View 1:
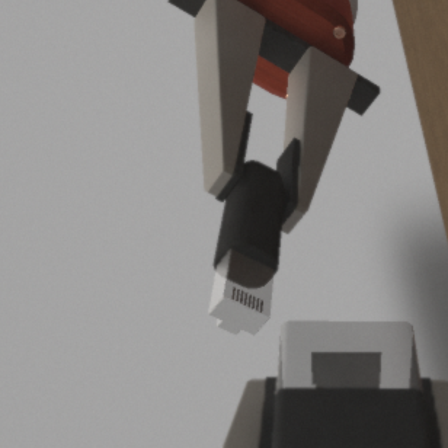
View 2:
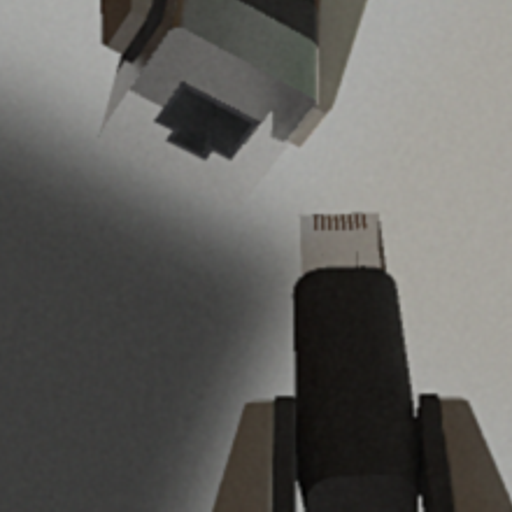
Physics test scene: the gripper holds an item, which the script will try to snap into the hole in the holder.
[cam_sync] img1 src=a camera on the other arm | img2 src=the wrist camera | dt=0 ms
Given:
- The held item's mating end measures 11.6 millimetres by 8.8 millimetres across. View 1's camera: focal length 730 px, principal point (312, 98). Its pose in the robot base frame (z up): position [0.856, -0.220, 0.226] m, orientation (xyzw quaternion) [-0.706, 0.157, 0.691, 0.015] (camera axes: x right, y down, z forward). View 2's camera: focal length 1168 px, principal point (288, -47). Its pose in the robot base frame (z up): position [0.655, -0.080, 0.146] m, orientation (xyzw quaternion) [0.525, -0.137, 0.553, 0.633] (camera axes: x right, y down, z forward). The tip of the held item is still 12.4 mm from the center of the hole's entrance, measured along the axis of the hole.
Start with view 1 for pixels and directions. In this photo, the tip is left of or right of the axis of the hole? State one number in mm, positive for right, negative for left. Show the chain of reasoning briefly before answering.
Tip at (238, 316), hole at (346, 368)
Gap along the axis ≈ 12.4 mm
Pushed straight in, it lands at (232, 361)
Its miss has a component of 114.0 px left
Scale that way ≈ 5.0 px/mm
Offset = 114.0 / 5.0 = 22.8 mm
So: -22.8

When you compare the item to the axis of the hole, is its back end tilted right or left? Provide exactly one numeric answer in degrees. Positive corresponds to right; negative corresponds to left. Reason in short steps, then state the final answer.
Tip at (238, 316)
30 mm back along its center line: (251, 225)
If it were straight, that would be at (251, 232)
The difference has a component of 0.2 px right
At about 3.99 px/mm, that's 0.2 / 3.99 = 0.1 mm
Its back end leans asin(0.1 / 30) = 0° that way
So: 0

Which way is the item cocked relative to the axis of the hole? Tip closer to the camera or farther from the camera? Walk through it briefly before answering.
Tip at (238, 316)
30 mm back along its center line: (251, 225)
If it were straight, that would be at (251, 232)
The difference has a component of 7.2 px closer to the camera
At about 3.25 px/mm, that's 7.2 / 3.25 = 2.2 mm
Its back end leans asin(2.2 / 30) = 4° that way, so its tip points farther from the camera
So: Farther

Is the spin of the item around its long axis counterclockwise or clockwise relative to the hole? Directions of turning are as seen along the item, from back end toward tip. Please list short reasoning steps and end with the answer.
Across its tip, its midline runs from (215, 305) to (262, 327)
Matched to the hole, that would run from (212, 316) to (265, 317)
So it's rolled about 34° counterclockwise
So: Counterclockwise
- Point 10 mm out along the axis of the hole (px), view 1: (344, 332)
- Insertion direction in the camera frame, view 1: [-0.01, 0.44, -0.90]
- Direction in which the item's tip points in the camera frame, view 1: [-0.02, 0.51, -0.86]
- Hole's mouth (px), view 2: (207, 121)
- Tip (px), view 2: (339, 231)
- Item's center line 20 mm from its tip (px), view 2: (347, 325)
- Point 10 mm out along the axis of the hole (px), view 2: (201, 162)
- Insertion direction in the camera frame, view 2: [0.02, -0.47, 0.88]
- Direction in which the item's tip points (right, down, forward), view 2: [-0.01, -0.41, 0.91]
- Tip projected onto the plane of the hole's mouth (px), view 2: (338, 177)
